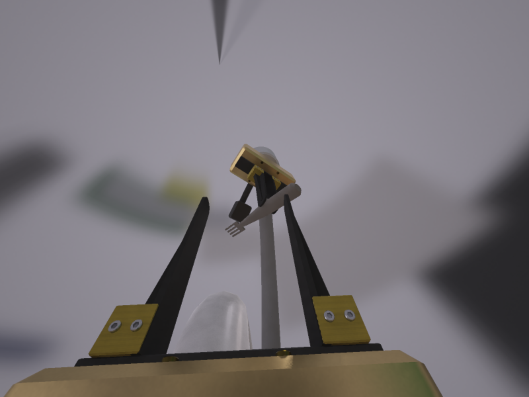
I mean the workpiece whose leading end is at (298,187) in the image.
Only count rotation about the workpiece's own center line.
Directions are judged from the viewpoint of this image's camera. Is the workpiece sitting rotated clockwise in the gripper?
yes
